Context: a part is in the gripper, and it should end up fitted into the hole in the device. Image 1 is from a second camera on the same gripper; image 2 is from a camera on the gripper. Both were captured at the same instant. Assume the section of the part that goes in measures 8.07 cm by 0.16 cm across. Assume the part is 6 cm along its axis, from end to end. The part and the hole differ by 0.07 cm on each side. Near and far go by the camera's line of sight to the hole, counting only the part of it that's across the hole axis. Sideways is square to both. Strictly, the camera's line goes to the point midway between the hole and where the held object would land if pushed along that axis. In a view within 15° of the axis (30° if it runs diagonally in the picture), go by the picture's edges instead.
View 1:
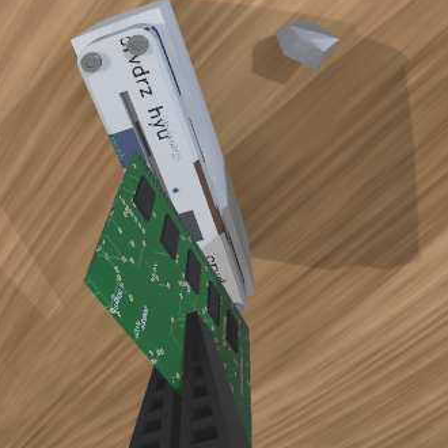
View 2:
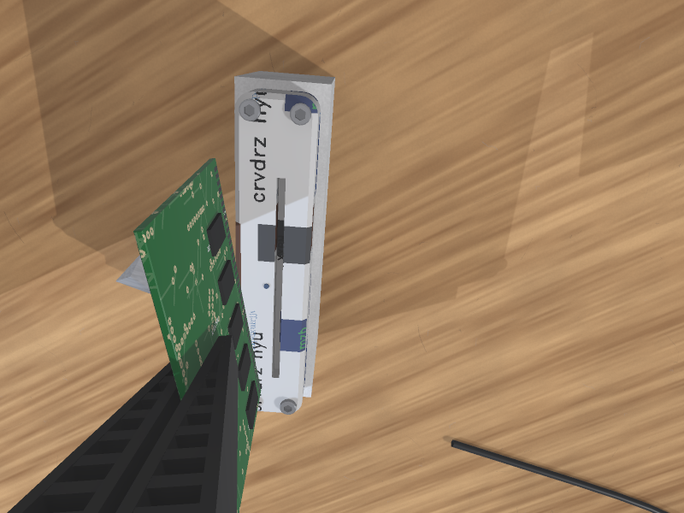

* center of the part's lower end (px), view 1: [198, 250]
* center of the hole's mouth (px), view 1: [164, 193]
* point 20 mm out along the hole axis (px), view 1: [160, 221]
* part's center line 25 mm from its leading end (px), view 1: [194, 300]
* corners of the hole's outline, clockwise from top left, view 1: [119, 94], [127, 91], [201, 275], [194, 277]
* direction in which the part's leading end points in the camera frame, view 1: [0.06, -0.69, 0.73]
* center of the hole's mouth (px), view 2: [278, 286]
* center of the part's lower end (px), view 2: [238, 286]
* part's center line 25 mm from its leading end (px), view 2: [223, 327]
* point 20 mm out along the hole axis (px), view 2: [270, 313]
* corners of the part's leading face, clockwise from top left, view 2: [211, 164], [216, 164], [260, 385], [255, 386]
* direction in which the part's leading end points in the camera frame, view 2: [-0.04, -0.39, 0.92]
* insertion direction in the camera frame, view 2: [0.01, -0.39, 0.92]
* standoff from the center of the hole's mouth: 25 mm
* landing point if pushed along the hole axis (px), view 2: [252, 255]
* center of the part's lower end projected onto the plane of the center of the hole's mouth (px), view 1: [198, 212]

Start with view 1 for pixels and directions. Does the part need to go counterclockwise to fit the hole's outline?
No

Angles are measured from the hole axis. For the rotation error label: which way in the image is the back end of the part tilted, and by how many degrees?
Left, 3°

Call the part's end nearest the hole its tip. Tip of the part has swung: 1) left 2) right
2

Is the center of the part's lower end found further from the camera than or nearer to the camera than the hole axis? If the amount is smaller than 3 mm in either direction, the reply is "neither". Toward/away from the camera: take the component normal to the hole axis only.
further

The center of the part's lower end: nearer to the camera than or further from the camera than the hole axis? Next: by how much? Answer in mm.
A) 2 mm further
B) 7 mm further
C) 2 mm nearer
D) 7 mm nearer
B

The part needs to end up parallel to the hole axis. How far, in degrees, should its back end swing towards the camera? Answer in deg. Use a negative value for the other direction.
+1

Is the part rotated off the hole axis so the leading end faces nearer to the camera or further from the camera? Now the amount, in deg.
nearer, 1 degree

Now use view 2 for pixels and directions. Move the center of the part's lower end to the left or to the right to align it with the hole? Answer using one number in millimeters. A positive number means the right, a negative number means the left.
+13

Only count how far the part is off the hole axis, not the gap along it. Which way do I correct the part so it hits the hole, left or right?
right

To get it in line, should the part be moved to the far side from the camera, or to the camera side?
To the far side from the camera, 8 mm.

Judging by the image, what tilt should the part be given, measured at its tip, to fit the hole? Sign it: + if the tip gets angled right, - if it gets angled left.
3°

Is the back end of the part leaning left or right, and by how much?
Right, 3°
